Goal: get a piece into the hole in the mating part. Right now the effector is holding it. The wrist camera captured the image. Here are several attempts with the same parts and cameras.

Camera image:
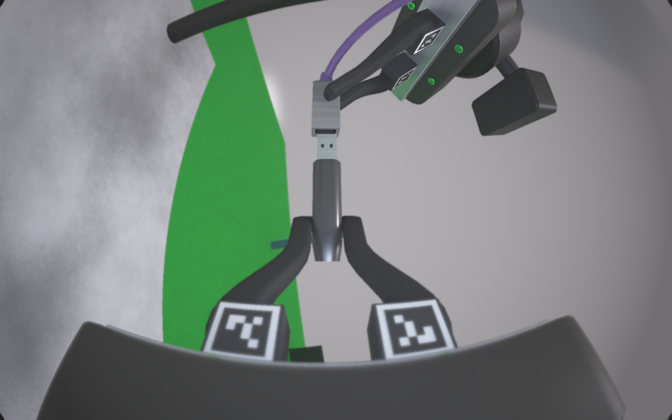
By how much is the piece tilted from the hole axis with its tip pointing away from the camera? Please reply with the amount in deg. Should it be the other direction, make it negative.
9
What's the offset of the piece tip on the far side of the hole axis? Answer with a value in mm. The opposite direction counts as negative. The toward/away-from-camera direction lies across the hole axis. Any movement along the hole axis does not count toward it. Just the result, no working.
1.5
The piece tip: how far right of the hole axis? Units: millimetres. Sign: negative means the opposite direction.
0.7
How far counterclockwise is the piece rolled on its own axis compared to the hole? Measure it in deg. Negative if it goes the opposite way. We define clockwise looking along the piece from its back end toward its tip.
3
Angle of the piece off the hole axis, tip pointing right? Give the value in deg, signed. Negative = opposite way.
0

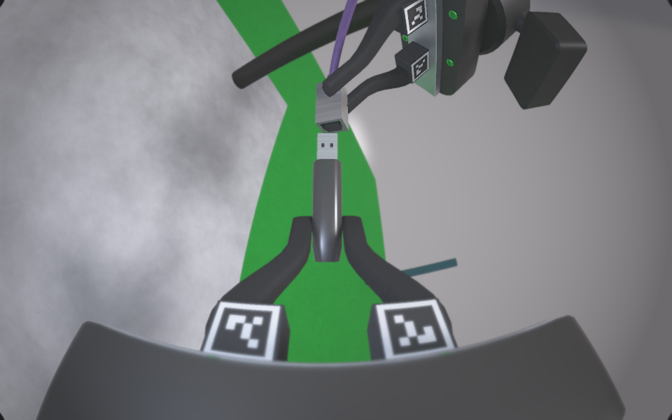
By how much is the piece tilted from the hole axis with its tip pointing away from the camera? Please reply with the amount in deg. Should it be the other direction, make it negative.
-1
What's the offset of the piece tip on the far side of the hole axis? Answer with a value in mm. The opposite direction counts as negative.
-0.6
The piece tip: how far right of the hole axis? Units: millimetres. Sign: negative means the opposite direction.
-2.1
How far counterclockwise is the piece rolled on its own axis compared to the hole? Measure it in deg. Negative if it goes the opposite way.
-19
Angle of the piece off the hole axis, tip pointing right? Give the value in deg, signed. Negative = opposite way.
0

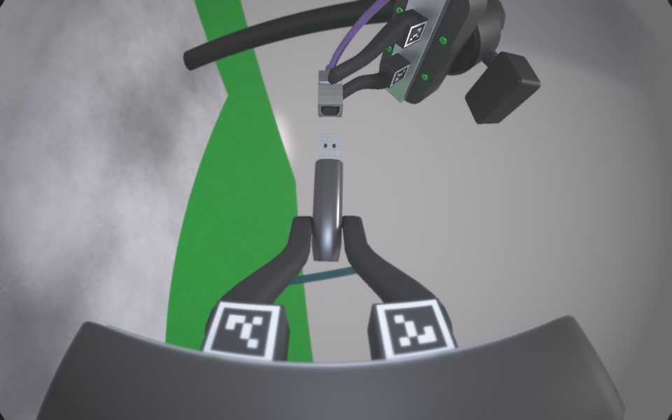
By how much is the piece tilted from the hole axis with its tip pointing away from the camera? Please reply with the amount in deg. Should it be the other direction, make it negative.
0
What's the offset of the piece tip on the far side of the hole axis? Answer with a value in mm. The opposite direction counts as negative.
-5.5
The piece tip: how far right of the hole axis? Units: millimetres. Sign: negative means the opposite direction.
-0.1
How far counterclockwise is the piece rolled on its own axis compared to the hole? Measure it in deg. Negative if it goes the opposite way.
0
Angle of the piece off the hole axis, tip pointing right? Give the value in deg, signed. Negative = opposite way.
2

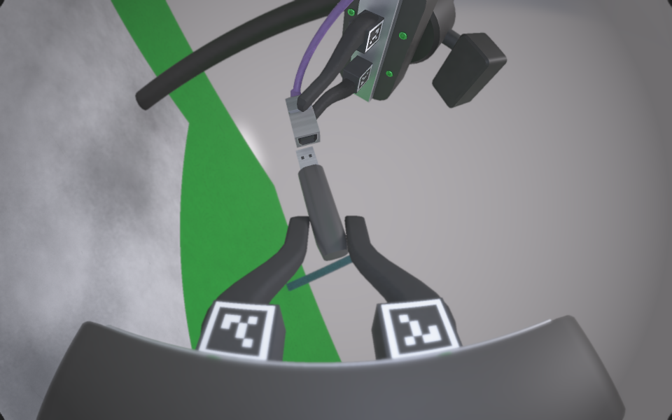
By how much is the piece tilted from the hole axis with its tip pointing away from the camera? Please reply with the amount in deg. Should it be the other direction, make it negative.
20
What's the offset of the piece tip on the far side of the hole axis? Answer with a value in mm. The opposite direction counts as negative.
2.7
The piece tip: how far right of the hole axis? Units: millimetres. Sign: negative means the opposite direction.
-2.8

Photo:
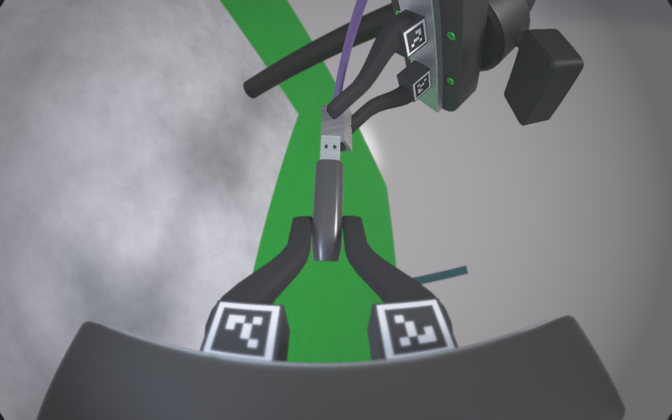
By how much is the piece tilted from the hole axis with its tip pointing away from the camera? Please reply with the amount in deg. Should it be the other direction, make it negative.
2
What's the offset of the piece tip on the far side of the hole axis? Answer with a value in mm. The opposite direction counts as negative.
-8.6
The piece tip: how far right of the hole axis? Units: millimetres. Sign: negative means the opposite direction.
-2.7
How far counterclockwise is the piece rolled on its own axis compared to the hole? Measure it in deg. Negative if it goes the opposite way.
-24
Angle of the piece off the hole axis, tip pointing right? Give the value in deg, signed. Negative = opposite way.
1

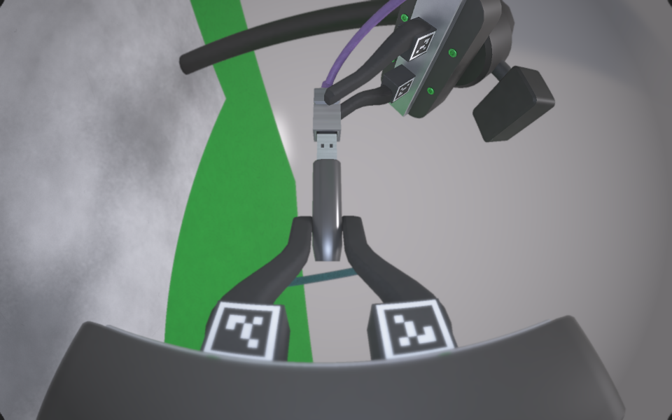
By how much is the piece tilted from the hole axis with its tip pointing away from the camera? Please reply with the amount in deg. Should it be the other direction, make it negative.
0
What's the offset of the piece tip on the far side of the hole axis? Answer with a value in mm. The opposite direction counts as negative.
0.0
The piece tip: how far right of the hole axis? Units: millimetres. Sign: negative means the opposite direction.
0.0
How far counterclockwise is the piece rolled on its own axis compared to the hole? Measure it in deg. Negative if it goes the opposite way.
0
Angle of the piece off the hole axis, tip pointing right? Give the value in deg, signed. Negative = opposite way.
0

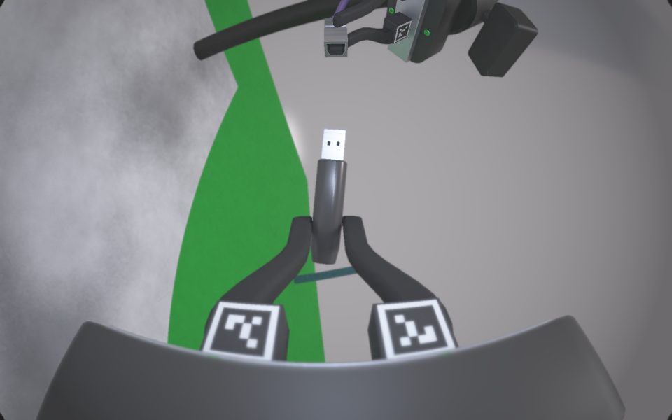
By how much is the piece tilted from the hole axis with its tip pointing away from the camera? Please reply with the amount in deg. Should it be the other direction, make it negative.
-14
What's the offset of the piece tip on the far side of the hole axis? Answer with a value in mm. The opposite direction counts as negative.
-1.2
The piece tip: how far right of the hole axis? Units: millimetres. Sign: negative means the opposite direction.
-0.9
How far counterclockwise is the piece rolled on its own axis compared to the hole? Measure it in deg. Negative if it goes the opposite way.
3
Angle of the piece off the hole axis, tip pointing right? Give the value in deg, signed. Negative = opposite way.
6
